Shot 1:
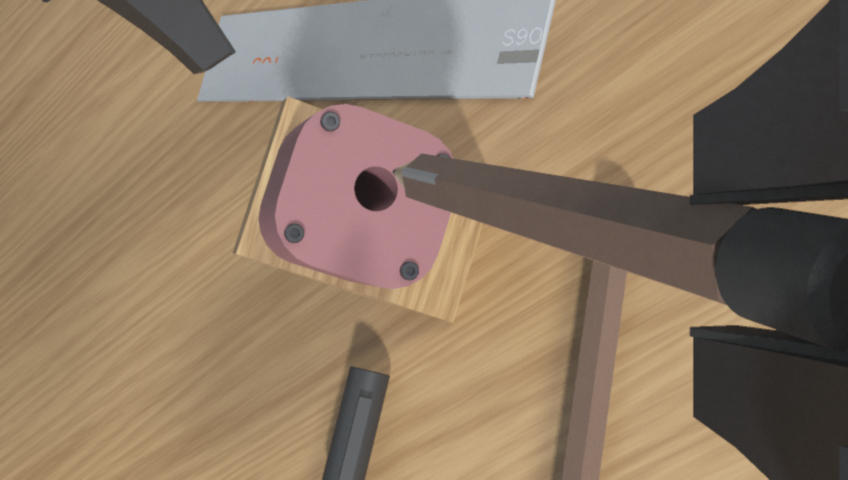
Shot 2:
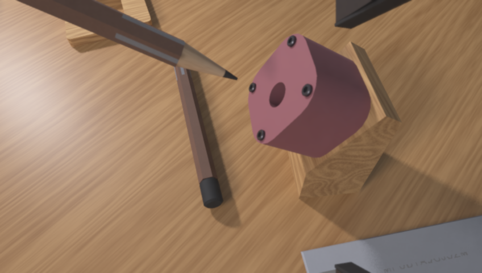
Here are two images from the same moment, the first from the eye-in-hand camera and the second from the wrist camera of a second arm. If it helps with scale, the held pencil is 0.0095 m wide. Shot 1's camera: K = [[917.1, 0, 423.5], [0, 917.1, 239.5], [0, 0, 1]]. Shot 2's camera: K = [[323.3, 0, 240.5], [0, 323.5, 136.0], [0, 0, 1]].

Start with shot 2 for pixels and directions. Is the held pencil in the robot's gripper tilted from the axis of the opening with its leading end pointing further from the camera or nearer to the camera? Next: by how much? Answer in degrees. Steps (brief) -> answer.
If it were straight, the held pencil would be seen about 65° from end-on
It's seen about 72° from end-on
Its back end leans 72 - 65 = 7° further from the camera, so its leading end points nearer to the camera
=> nearer, 7°
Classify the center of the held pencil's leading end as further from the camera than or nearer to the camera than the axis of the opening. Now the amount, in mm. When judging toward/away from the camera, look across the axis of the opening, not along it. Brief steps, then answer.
Shot 2: leading end at (237, 79), opening at (277, 94)
Shot 1: leading end at (394, 171), opening at (376, 188)
Let g be the gap along the axis, d the offset away from shot 2's camera, and s the offset downward in shot 2
s ≈ -0.3 mm
In shot 2 it looks 14.6 mm out along the axis: 0.84 g + 0.53 d = 14.6
In shot 1 it looks -2.6 mm across the axis (down is positive): 0.99 d - 0.14 s = -2.6
Solving: g = 19.1 mm, d = -2.7 mm
=> nearer, 2.7 mm
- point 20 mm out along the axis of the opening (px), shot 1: (401, 183)
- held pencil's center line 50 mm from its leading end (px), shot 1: (483, 194)
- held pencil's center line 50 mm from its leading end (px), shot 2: (82, 11)
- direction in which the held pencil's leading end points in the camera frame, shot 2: [0.87, 0.32, 0.37]
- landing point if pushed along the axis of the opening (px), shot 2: (281, 95)
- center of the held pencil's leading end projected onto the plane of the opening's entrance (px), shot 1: (370, 177)
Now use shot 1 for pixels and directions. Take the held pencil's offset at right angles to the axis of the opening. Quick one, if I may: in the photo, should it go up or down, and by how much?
Down, 2.6 mm
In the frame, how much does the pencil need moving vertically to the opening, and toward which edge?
2.6 mm, toward the bottom edge
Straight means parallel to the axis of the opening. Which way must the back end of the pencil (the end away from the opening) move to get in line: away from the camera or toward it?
Away from the camera
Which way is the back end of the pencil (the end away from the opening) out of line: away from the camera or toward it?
Toward it
